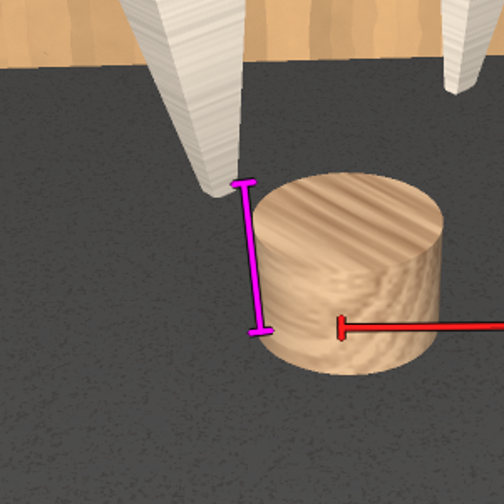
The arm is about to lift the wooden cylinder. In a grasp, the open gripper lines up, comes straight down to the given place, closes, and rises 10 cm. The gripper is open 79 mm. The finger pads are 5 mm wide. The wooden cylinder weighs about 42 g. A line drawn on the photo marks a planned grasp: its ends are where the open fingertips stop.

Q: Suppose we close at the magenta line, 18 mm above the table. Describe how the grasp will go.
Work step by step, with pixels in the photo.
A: Open fingertips: [243, 183] and [260, 331]
Way in: clear.
The fingers overlap it by 15 mm from their tips.
They only catch its edge, so the first finger pushes it aside.
Answer: A finger catches its edge, and pushes it aside.
